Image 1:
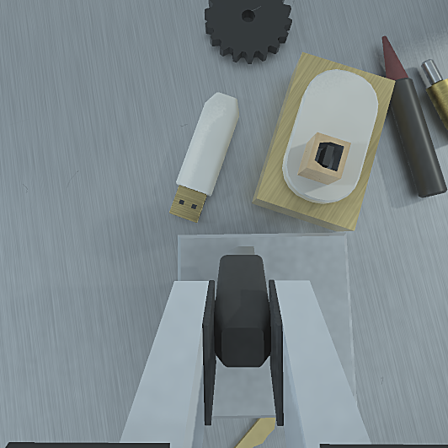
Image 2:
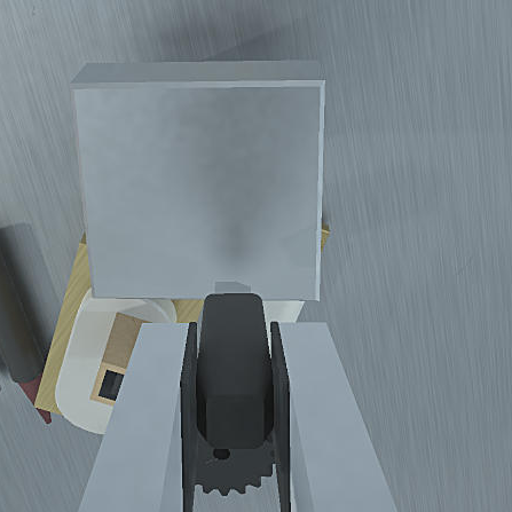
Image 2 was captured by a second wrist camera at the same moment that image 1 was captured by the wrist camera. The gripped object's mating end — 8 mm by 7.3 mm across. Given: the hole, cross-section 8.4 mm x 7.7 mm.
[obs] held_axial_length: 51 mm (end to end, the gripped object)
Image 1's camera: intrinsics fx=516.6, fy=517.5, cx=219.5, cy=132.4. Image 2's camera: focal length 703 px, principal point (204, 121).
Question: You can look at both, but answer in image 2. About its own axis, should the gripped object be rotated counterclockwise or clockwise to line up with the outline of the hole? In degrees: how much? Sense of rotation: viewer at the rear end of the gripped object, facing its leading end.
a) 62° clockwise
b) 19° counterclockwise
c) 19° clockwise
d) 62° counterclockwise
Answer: c

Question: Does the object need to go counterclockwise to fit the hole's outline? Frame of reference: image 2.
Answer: No

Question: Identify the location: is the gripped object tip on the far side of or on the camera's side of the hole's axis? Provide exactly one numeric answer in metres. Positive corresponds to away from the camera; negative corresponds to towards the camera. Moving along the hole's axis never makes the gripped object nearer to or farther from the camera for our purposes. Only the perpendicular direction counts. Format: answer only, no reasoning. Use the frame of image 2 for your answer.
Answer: -0.0361

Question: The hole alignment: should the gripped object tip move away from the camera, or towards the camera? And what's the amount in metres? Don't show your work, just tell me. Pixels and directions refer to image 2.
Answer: 0.0361 m away

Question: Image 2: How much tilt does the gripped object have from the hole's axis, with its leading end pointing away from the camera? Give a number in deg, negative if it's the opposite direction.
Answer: 16

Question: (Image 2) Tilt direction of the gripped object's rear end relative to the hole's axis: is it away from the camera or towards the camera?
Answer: Towards

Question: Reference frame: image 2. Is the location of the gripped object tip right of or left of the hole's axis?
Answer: Right

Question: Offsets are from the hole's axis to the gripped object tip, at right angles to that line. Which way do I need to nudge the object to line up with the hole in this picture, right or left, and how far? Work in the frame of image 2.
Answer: Left, 22.0 mm
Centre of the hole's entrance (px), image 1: (328, 155)
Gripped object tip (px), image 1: (241, 259)
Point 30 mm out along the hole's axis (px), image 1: (353, 137)
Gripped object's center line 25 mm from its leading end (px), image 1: (241, 293)
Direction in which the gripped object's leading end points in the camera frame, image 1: [0.04, -0.08, 1.00]
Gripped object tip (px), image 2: (233, 299)
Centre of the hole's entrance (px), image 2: (117, 387)
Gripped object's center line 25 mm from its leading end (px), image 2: (233, 347)
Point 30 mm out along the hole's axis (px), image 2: (89, 492)
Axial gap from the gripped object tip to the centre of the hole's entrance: 0.0088 m
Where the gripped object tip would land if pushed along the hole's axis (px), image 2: (234, 276)
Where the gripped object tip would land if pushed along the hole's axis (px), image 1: (239, 258)

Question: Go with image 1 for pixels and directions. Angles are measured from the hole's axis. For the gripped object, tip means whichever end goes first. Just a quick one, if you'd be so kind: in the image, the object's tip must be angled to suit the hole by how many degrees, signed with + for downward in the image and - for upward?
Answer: +16°

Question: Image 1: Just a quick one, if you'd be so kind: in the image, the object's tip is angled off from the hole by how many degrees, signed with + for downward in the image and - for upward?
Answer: -16°
